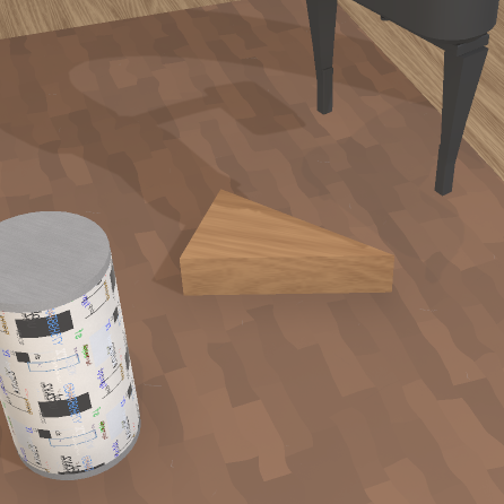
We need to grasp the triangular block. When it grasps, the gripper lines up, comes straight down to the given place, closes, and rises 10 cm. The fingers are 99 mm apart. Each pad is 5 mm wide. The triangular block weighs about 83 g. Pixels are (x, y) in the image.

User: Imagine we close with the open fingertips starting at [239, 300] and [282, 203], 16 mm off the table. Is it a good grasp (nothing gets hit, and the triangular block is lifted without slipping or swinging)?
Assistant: Yes.
